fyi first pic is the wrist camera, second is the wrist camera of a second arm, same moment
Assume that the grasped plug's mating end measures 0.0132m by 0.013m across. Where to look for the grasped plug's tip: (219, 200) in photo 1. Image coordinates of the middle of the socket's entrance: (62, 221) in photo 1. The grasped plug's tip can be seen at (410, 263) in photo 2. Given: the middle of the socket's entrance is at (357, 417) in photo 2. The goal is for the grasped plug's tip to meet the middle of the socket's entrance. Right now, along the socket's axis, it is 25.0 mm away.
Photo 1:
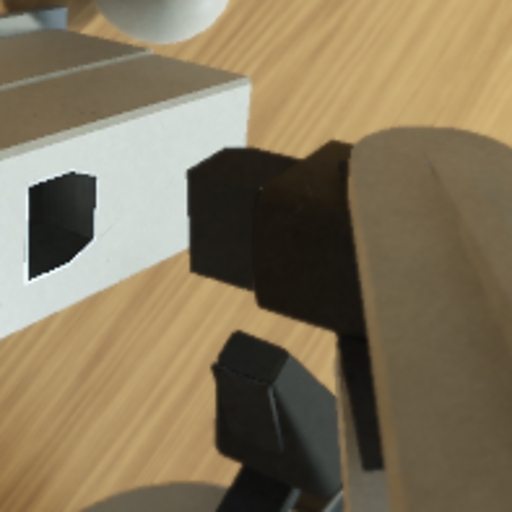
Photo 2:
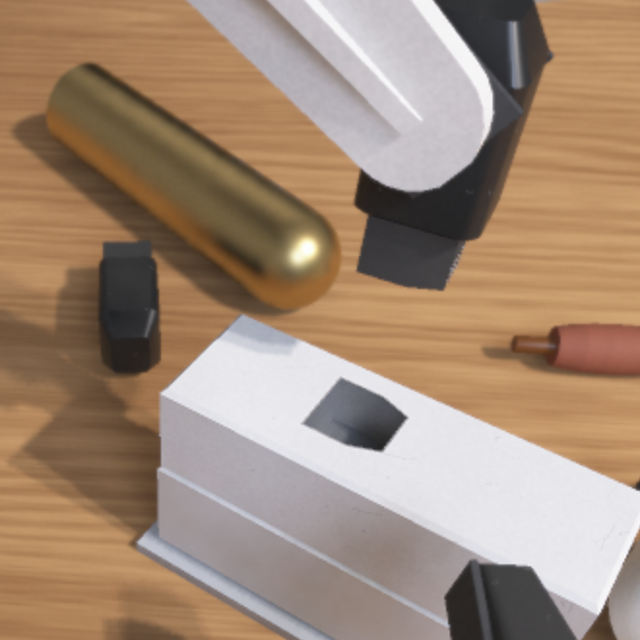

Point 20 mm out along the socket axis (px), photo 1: (182, 265)
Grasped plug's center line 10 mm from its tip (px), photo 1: (292, 220)
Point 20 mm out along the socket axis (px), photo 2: (379, 326)
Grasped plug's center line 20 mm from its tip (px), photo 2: (443, 140)
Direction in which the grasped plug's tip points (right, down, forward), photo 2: [-0.02, 0.66, 0.75]
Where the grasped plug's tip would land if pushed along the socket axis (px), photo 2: (380, 380)
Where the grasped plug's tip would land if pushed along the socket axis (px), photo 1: (60, 149)
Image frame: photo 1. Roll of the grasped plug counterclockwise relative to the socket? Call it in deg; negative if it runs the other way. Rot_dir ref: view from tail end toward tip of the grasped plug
+7
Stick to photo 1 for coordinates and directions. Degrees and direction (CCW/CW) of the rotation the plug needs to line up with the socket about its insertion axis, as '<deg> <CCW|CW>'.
7 CW
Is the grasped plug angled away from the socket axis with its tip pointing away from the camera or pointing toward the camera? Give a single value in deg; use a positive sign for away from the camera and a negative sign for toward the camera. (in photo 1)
+1
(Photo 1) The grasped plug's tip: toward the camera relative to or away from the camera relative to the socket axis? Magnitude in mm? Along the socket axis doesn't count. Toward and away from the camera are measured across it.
5.3 mm toward
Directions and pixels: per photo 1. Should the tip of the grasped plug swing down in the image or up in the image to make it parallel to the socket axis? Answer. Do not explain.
Up
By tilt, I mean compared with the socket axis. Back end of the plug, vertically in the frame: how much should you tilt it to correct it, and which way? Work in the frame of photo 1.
2°, down
